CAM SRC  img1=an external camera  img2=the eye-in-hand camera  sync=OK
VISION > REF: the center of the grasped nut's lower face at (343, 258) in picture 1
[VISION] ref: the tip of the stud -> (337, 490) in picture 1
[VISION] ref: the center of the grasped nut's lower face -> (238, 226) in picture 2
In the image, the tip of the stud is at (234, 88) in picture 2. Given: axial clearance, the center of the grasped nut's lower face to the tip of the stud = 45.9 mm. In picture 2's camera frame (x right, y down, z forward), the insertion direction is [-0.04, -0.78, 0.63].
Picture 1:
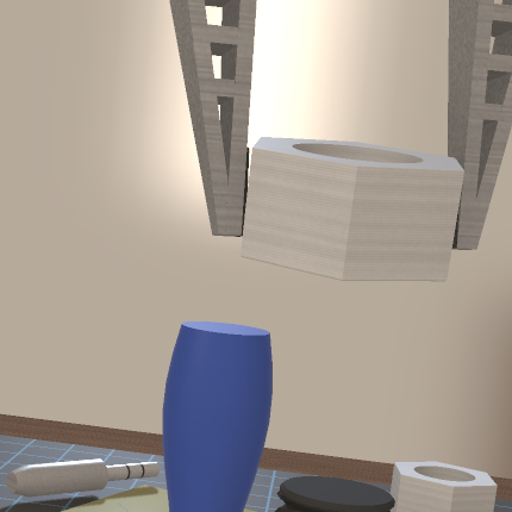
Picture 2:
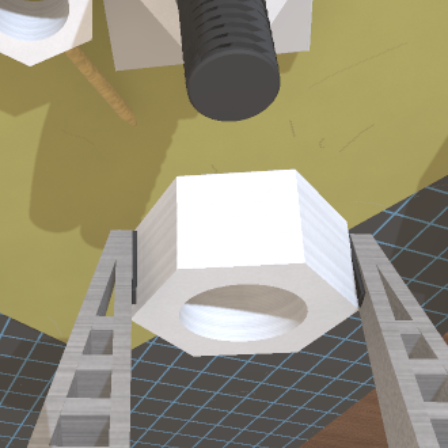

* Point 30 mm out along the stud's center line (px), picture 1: (356, 342)
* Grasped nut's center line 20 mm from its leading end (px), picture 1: (357, 155)
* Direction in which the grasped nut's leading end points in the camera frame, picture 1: [-0.09, 0.95, 0.29]
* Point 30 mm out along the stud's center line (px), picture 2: (247, 178)
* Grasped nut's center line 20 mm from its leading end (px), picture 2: (242, 312)
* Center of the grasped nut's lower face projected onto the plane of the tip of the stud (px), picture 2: (218, 81)
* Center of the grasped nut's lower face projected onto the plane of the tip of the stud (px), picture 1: (314, 486)

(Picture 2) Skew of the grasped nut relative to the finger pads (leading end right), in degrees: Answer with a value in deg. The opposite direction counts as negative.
1

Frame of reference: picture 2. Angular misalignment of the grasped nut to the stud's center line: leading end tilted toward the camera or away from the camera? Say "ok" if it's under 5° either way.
Toward

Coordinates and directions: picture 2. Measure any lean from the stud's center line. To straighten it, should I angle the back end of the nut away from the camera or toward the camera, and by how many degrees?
Toward the camera, 7 degrees

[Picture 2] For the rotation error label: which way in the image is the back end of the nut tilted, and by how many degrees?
Left, 4°

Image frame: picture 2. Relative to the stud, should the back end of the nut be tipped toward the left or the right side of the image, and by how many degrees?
Toward the right side, 4 degrees

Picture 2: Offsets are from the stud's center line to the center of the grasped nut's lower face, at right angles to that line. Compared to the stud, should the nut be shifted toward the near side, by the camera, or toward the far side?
Toward the far side, 3.2 mm.

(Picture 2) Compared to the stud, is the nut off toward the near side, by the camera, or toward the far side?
Toward the near side, 3.2 mm.

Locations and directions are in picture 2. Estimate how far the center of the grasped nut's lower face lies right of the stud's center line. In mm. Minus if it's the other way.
-3.5

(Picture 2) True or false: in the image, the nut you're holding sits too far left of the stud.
True

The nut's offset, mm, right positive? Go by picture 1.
-4.7 mm

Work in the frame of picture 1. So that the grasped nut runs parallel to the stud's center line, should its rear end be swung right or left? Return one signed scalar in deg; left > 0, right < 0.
1
